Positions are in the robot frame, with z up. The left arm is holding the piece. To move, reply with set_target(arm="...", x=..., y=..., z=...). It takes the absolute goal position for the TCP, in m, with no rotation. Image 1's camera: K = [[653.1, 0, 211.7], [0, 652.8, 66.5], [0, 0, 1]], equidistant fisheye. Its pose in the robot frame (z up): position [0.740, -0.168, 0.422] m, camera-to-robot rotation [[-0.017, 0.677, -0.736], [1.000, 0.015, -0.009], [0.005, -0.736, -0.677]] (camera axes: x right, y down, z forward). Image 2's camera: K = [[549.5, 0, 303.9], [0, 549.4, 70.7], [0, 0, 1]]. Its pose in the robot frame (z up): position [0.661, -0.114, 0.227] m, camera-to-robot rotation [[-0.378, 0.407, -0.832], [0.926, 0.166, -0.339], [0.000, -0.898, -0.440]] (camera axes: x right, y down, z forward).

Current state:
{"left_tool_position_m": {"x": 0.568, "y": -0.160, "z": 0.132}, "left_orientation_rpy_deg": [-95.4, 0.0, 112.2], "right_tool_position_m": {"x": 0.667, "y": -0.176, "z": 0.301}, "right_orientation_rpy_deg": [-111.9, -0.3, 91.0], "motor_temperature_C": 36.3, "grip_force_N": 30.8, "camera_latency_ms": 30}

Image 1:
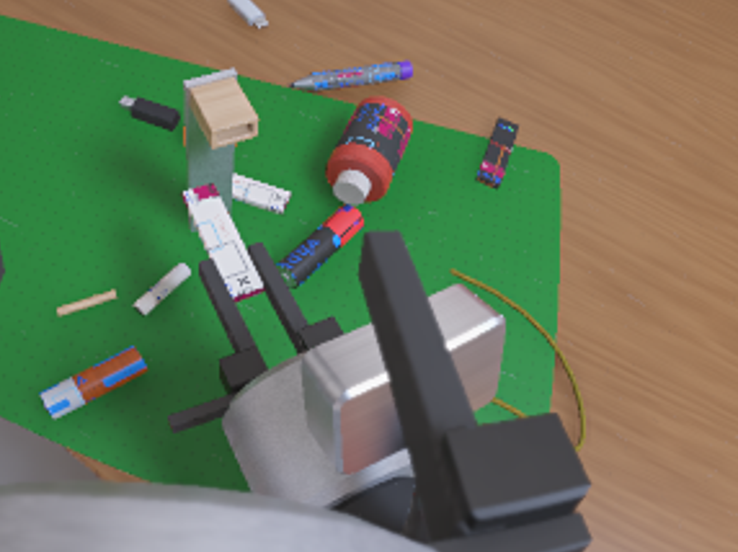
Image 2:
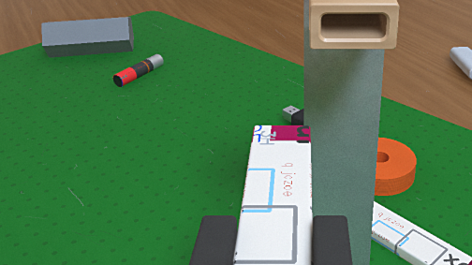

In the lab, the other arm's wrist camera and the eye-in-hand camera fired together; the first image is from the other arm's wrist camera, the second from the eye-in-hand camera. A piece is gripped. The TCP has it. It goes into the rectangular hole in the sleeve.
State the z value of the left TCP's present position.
0.132 m

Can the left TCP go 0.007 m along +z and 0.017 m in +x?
set_target(arm="left", x=0.585, y=-0.160, z=0.139)
